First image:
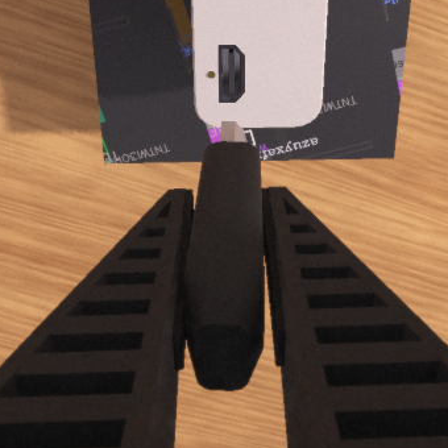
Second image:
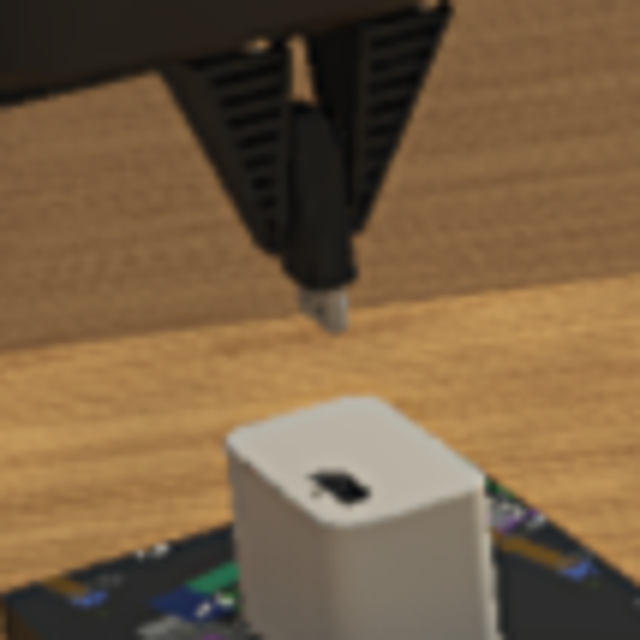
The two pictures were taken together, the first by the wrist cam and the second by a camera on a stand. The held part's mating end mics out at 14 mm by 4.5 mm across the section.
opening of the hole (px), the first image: [231, 74]
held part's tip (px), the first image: [233, 152]
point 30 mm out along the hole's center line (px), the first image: [234, 135]
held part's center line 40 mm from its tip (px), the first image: [223, 336]
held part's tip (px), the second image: [327, 321]
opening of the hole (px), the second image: [342, 486]
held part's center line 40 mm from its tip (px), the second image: [296, 121]
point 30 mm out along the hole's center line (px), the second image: [327, 339]
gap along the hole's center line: 34.2 mm
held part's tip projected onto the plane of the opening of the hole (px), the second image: [343, 489]
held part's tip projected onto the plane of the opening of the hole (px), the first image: [230, 78]

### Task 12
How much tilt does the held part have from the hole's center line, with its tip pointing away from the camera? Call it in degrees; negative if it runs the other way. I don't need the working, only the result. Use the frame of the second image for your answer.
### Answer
1

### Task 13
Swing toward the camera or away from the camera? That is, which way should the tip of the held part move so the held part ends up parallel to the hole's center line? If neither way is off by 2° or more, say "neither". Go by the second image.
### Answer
neither

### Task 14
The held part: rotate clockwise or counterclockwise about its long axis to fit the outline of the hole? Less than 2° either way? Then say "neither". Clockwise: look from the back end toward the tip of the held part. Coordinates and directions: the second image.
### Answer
neither

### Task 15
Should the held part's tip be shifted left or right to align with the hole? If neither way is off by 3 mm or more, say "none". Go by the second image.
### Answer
none

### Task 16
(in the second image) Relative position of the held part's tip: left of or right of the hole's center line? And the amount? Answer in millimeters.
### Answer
right, 0.2 mm

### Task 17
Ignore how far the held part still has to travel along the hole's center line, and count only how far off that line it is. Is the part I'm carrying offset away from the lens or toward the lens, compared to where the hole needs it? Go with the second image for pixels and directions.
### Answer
It's offset toward the lens.
